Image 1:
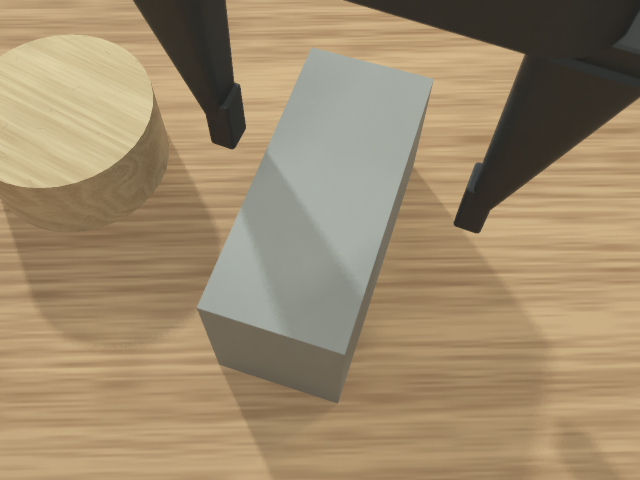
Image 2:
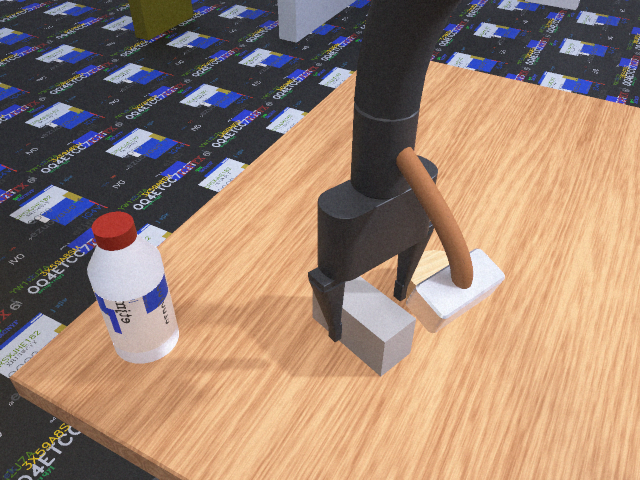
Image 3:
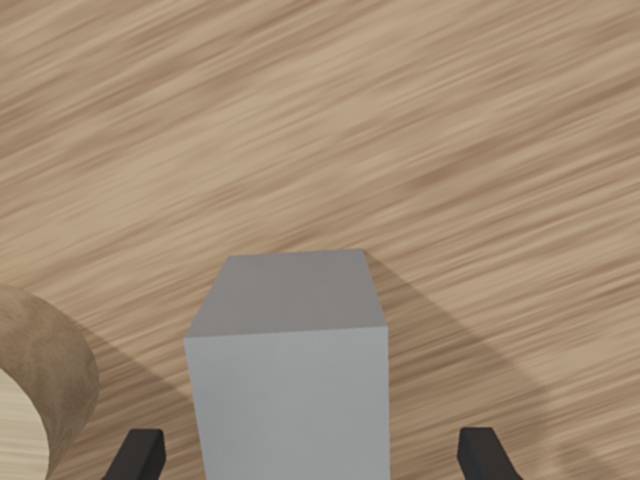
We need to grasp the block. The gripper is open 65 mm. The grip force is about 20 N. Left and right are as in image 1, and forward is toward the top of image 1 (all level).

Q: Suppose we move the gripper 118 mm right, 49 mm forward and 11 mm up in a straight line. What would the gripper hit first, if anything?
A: The block
